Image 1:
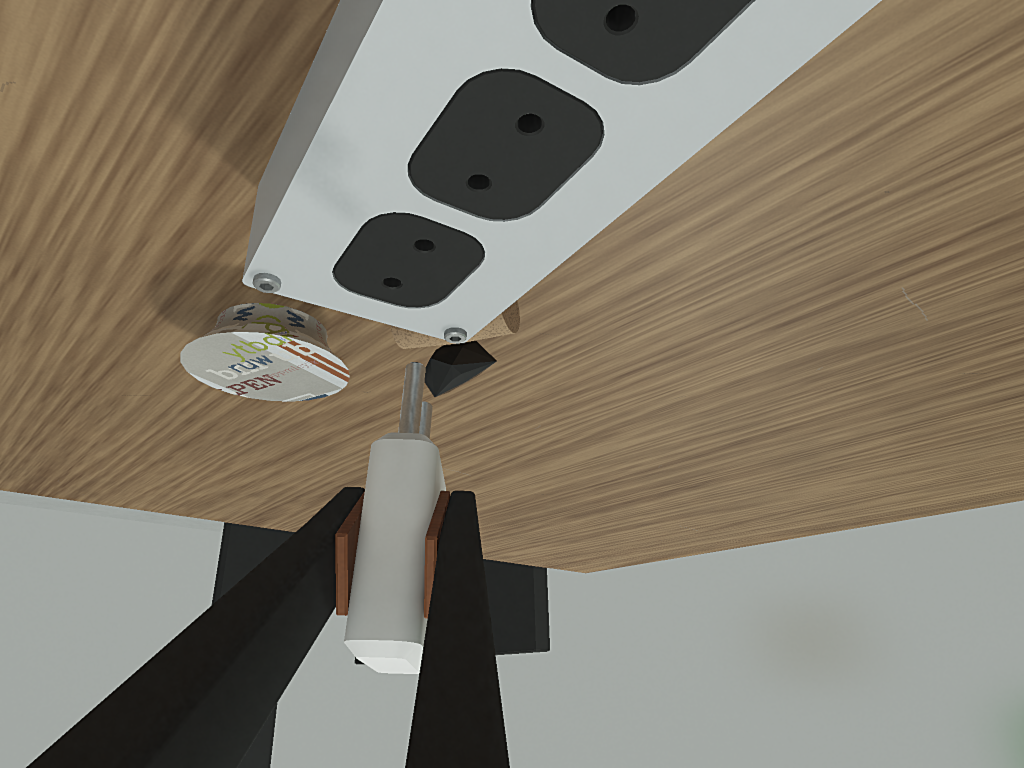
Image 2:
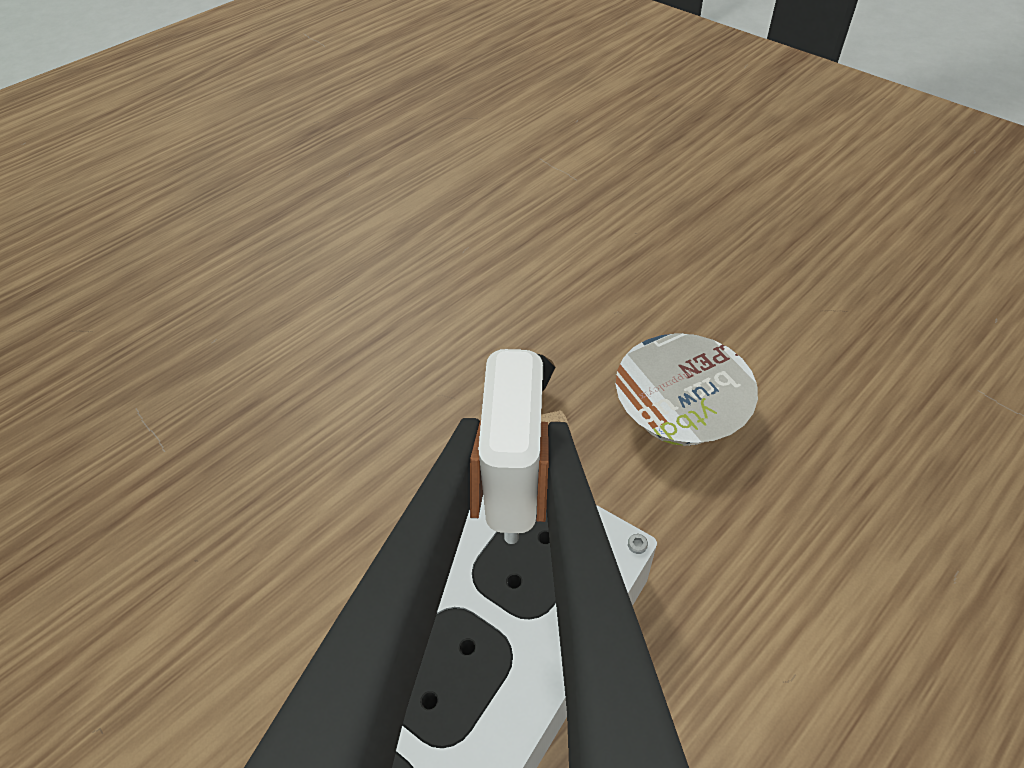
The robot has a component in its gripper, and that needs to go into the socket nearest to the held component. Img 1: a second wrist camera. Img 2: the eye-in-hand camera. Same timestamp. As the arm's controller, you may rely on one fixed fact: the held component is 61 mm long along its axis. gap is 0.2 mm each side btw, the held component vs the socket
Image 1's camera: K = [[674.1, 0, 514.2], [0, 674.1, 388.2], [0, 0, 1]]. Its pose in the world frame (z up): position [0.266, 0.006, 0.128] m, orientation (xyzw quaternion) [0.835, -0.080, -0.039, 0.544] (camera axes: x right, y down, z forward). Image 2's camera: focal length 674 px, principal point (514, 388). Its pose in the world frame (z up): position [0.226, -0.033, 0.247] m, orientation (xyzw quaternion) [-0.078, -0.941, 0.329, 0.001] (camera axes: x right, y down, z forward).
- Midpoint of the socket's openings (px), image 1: (407, 265)
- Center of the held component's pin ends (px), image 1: (420, 386)
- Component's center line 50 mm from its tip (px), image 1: (396, 607)
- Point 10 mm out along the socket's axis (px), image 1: (405, 300)
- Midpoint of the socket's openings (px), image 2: (530, 558)
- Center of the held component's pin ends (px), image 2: (513, 508)
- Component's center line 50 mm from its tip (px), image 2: (512, 423)
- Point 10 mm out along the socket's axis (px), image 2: (529, 546)
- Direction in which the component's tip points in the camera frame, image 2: [0.00, 0.56, 0.83]
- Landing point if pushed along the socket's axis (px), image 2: (518, 553)
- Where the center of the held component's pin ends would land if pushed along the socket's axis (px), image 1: (424, 270)
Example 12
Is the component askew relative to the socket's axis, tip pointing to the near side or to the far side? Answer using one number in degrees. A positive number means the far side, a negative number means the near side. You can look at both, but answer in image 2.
+5
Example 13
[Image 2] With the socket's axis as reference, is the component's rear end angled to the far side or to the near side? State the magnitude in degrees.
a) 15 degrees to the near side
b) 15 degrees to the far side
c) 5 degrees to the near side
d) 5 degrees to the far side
c
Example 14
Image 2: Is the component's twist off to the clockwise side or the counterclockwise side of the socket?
counterclockwise
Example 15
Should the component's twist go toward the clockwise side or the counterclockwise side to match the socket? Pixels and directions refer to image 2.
clockwise
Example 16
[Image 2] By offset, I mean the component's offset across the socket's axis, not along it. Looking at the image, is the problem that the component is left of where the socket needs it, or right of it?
It's left of it.
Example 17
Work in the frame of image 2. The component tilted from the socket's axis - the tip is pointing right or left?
Left
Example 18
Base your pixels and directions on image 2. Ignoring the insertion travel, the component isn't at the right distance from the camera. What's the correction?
Bring it closer to the camera.
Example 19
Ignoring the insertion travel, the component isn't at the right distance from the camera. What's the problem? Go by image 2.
It's too far from the camera.
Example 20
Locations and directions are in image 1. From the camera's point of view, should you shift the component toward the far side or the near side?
The near side
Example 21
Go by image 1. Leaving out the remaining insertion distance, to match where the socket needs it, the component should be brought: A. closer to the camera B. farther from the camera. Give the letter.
A
